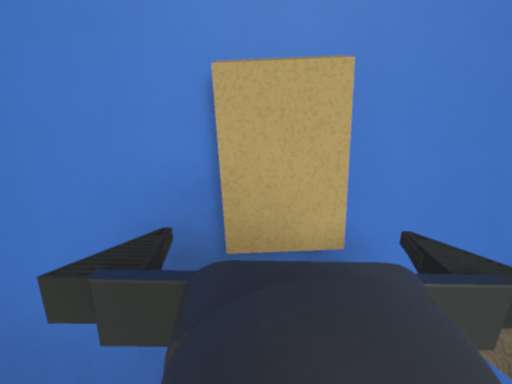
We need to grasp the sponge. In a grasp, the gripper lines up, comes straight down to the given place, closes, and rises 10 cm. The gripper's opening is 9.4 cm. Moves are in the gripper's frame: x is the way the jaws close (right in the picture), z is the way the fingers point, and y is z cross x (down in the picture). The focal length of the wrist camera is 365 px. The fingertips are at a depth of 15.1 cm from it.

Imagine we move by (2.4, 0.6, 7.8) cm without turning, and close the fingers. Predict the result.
A finger hits the sponge on the way in.

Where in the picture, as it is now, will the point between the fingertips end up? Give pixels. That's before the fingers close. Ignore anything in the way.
(313, 183)

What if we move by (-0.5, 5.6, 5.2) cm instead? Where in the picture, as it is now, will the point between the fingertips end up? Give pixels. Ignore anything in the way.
(266, 276)

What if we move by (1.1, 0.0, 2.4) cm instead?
(306, 211)

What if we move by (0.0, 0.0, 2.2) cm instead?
(282, 212)

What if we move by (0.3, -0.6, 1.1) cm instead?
(292, 211)
